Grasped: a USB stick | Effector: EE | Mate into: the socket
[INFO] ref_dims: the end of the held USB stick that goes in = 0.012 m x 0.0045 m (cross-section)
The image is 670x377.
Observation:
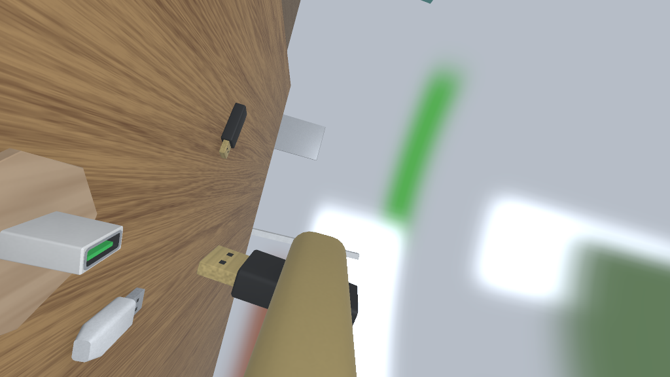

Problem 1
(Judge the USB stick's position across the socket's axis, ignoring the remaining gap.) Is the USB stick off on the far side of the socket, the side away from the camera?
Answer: Yes
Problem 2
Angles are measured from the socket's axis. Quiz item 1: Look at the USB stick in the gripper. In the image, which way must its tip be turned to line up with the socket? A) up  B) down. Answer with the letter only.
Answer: B
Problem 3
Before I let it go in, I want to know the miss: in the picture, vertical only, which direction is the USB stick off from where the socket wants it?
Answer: Up
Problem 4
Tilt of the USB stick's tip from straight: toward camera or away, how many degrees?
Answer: Away, 4°
